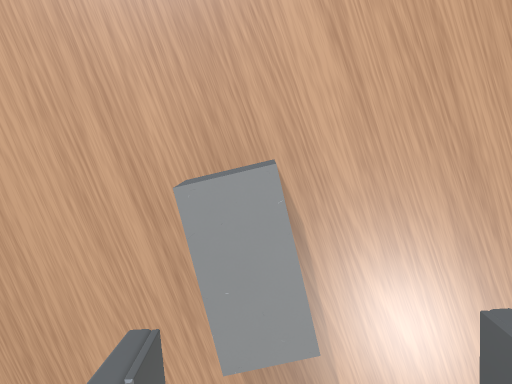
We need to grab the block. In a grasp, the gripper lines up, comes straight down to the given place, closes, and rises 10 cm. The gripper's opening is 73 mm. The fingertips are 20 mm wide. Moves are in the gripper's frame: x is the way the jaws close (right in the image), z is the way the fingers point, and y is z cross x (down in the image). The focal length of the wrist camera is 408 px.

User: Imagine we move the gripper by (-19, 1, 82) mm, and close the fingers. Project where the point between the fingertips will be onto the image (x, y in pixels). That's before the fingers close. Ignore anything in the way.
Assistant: (249, 259)

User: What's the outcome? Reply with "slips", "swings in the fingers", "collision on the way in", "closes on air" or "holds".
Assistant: holds

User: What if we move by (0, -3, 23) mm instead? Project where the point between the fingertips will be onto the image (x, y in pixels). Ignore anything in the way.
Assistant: (308, 307)
